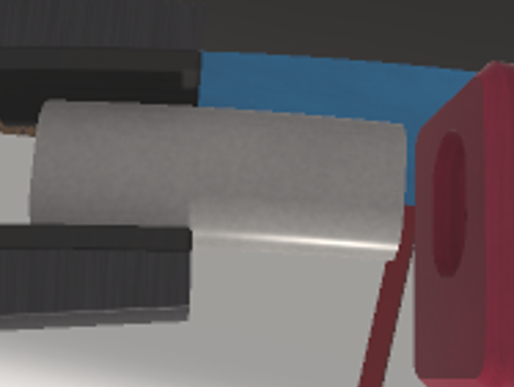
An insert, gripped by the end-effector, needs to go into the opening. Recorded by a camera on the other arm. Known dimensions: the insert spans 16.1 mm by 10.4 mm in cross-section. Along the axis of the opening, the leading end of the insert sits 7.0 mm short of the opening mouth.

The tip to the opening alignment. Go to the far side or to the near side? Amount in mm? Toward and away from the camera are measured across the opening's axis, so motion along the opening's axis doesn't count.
1.5 mm to the far side
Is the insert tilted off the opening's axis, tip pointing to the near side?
yes
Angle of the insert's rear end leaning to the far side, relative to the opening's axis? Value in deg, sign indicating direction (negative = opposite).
4
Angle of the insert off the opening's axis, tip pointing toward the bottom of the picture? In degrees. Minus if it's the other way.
1
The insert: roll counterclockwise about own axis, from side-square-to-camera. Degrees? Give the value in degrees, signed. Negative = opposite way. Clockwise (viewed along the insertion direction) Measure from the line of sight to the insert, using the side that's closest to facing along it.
11
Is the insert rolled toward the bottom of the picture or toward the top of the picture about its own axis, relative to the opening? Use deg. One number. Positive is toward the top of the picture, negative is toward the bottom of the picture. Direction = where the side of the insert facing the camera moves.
-2
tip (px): [395, 192]
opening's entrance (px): [448, 204]
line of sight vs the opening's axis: 72°
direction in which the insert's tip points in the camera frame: [0.99, 0.05, 0.16]
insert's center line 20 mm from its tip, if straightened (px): [221, 182]
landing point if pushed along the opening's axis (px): [452, 196]
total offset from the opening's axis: 1.8 mm
